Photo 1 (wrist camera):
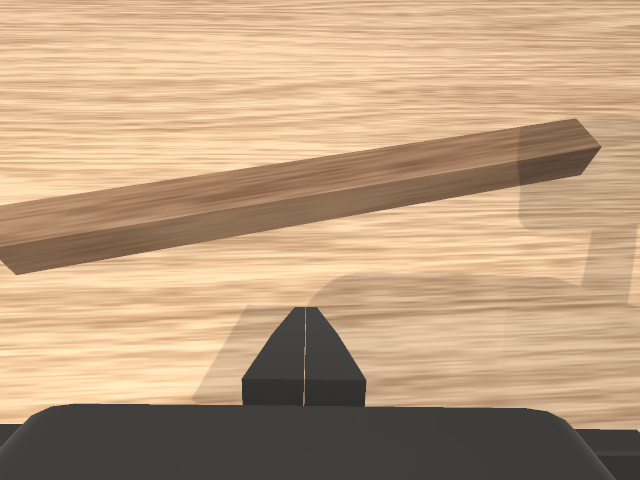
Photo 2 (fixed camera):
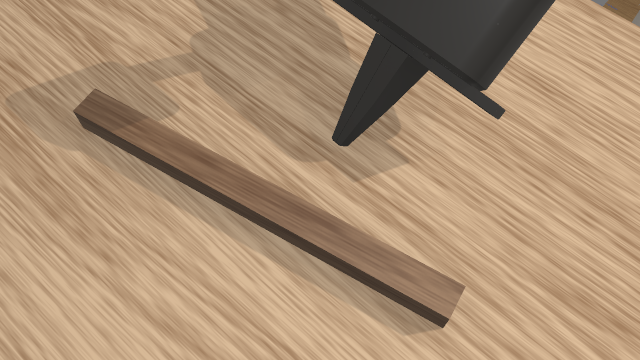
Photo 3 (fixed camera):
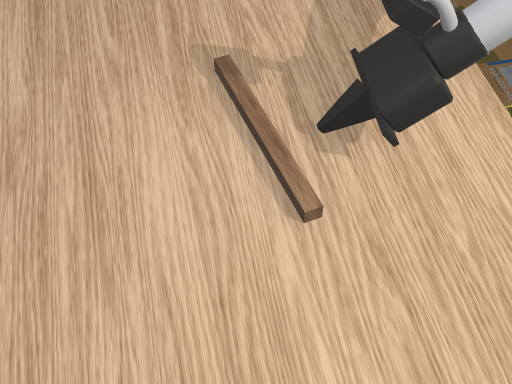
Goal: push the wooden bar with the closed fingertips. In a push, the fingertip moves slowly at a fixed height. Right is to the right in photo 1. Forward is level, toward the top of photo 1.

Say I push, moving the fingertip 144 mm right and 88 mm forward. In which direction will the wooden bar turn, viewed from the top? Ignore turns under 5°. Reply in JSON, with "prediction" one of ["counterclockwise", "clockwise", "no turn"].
{"prediction": "no turn"}
